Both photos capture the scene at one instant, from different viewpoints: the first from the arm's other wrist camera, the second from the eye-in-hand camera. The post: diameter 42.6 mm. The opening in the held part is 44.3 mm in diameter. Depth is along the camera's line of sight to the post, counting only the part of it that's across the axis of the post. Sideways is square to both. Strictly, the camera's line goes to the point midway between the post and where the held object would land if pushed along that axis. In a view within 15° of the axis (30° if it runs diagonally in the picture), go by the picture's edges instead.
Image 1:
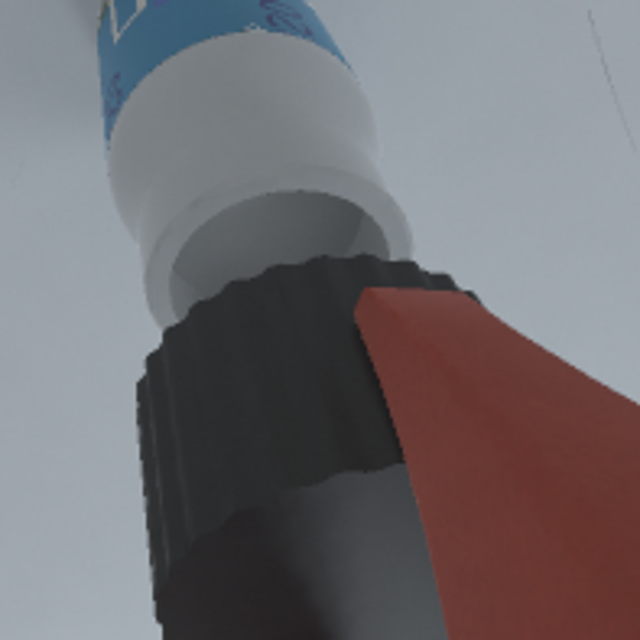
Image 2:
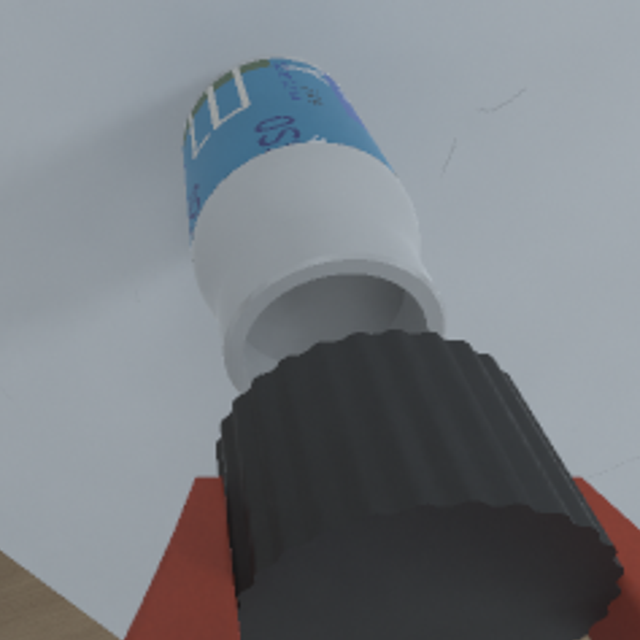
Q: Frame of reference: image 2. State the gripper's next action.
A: It's lined up and straight, so guide it straight on.

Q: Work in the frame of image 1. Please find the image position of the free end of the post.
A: (277, 280)

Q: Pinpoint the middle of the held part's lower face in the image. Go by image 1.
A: (313, 393)

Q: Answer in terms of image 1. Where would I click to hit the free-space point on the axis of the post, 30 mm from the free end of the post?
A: (325, 430)

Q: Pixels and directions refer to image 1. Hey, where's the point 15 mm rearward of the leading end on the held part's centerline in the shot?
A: (343, 486)

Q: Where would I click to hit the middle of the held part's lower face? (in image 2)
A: (363, 444)

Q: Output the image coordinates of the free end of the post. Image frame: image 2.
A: (334, 349)

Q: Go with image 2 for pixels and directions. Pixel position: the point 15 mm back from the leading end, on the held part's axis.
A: (388, 521)

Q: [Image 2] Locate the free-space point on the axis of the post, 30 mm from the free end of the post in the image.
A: (374, 473)

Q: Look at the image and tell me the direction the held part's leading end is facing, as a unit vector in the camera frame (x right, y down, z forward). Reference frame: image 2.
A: [0.00, -0.63, 0.78]

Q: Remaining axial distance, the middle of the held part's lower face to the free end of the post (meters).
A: 0.0238 m

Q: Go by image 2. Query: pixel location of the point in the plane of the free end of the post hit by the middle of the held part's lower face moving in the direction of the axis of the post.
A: (332, 349)

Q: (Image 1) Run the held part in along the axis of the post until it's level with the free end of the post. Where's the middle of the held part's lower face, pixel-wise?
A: (276, 279)

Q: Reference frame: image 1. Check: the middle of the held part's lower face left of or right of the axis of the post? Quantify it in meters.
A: 0.0001 m left
